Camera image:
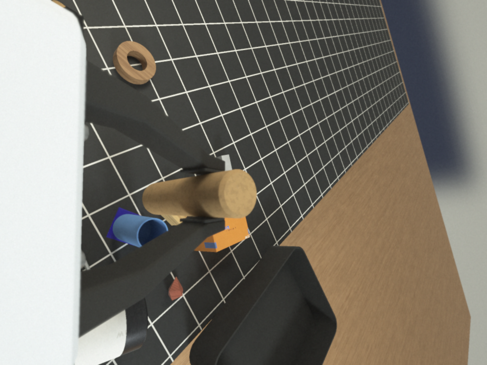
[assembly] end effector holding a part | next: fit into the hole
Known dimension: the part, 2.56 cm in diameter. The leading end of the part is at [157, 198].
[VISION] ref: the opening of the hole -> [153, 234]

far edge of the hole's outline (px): [166, 235]
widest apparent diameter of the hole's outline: 31 px
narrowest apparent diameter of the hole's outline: 28 px
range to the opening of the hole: 25.9 cm
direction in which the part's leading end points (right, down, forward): [-0.65, 0.07, 0.76]
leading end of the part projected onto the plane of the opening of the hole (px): [145, 198]
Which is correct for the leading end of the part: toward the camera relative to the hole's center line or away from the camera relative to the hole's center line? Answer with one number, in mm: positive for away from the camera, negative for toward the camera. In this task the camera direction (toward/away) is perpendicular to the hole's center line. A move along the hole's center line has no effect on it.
-13.5
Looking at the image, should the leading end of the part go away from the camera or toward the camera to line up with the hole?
away
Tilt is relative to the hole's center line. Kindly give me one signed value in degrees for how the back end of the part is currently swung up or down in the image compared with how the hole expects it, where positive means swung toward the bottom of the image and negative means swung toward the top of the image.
-1.8°
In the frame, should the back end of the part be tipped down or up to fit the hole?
down
